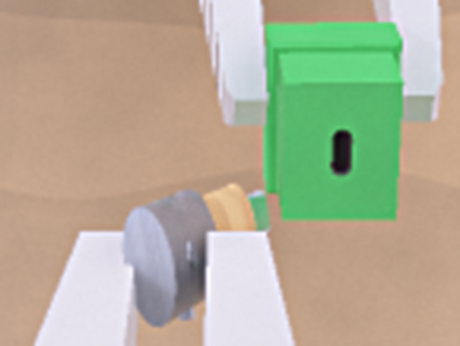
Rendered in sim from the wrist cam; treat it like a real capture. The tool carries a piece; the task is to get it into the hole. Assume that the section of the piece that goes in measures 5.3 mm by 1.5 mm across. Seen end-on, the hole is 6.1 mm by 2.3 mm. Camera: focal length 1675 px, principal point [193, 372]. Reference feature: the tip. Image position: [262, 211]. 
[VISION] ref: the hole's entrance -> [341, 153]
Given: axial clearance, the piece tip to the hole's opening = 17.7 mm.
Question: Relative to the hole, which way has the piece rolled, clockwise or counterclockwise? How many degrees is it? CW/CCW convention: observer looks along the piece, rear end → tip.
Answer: Counterclockwise, 11.3°
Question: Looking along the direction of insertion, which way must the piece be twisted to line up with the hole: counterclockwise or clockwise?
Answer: clockwise
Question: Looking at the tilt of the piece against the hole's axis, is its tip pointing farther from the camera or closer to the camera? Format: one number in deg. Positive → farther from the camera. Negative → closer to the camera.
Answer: +18.2
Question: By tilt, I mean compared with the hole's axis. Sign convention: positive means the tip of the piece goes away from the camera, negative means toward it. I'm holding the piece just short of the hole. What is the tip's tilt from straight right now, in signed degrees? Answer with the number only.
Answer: 18.2
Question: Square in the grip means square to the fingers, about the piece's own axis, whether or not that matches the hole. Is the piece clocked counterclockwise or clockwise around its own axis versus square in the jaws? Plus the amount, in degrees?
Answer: Counterclockwise, 9.6°
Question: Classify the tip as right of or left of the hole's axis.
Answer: Left
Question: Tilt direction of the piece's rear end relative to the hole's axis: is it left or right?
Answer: Left
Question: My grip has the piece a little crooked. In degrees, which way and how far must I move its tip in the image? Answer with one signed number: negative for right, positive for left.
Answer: 12.5°
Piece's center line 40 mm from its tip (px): [174, 255]
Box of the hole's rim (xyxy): [332, 131, 350, 174]
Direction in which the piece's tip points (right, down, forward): [0.26, -0.20, 0.94]
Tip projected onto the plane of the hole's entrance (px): [256, 162]
